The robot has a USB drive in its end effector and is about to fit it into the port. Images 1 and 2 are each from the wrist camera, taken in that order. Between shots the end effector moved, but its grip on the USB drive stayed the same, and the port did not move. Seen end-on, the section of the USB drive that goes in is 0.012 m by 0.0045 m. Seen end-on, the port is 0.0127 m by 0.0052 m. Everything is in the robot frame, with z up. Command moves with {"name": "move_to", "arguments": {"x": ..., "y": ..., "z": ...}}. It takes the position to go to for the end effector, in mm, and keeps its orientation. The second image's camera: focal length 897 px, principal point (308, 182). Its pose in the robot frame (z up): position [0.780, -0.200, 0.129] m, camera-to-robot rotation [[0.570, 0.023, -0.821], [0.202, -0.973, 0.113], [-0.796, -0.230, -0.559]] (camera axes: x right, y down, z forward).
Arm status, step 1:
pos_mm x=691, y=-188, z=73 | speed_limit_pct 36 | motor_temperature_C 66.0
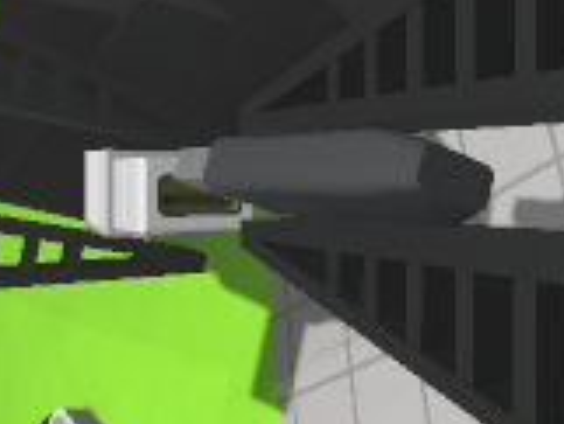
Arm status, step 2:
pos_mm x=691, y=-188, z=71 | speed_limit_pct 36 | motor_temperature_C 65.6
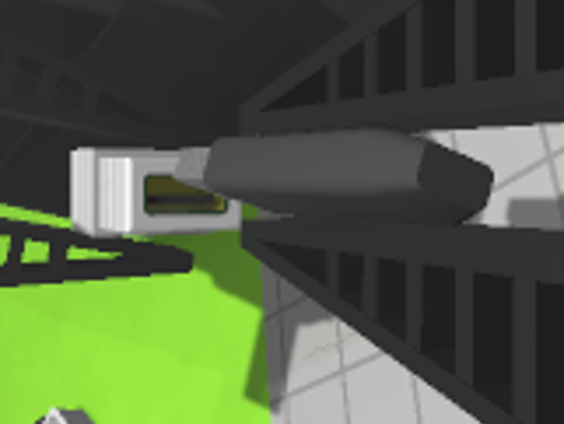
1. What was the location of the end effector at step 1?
x=691, y=-188, z=73

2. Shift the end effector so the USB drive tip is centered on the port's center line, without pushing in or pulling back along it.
{"name": "move_to", "arguments": {"x": 691, "y": -191, "z": 70}}
